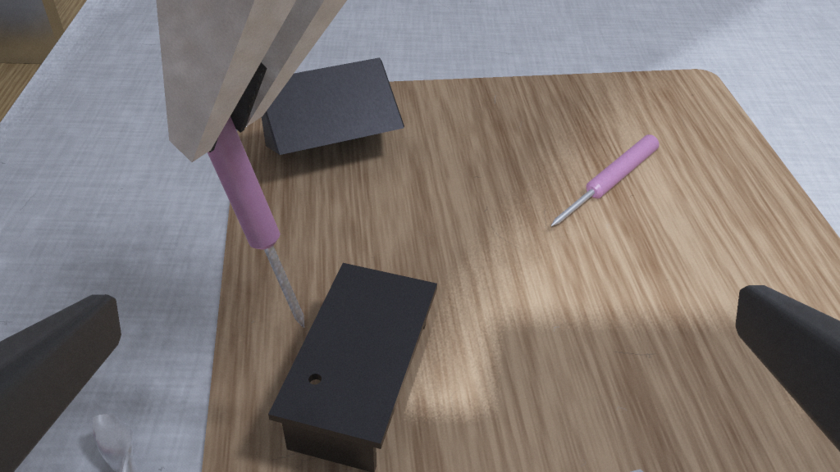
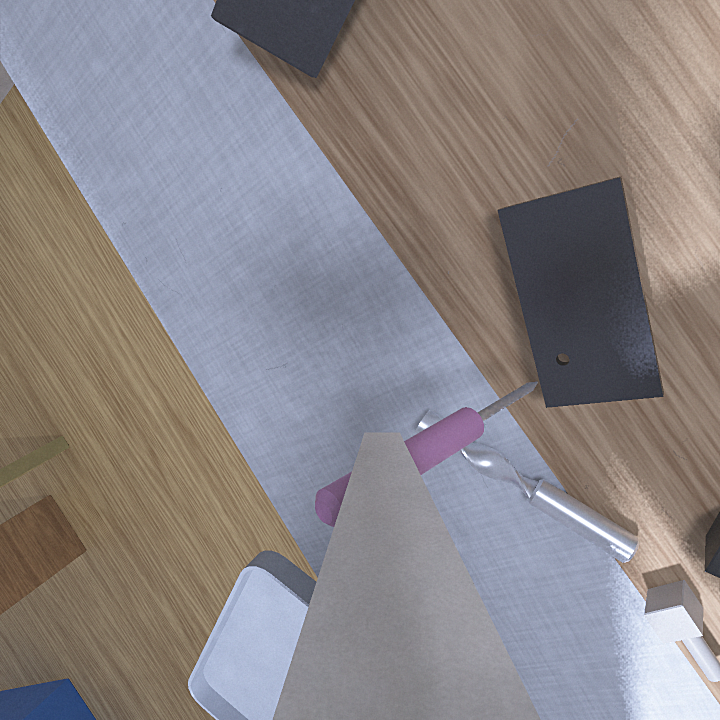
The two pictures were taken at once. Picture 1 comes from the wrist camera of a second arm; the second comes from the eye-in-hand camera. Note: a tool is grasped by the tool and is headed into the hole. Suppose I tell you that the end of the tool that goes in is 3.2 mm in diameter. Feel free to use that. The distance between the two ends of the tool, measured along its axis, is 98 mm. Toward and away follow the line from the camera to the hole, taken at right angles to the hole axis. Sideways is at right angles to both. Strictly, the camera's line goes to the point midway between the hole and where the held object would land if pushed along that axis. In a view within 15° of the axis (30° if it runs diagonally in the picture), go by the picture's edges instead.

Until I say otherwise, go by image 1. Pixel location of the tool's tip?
[303, 327]
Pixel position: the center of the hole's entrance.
[315, 379]
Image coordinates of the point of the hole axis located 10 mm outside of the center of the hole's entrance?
[313, 362]
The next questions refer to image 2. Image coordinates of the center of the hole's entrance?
[562, 359]
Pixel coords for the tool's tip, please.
[537, 382]
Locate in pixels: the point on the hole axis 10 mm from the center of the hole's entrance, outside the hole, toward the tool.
[557, 369]
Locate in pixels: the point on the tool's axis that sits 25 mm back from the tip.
[495, 407]
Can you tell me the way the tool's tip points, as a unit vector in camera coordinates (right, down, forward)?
[0.70, -0.30, 0.65]
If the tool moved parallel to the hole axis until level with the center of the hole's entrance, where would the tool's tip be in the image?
[553, 355]
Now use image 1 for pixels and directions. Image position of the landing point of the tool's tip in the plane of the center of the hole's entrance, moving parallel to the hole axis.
[309, 372]
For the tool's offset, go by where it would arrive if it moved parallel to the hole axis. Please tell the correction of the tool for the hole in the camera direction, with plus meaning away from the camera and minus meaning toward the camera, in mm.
-3.3 mm
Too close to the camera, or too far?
Too far.
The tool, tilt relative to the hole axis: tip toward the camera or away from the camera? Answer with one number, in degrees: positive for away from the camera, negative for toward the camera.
-12
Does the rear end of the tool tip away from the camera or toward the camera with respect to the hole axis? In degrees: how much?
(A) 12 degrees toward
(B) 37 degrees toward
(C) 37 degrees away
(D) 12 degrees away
D
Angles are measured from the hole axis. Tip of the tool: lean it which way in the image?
Left
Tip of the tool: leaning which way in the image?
Right
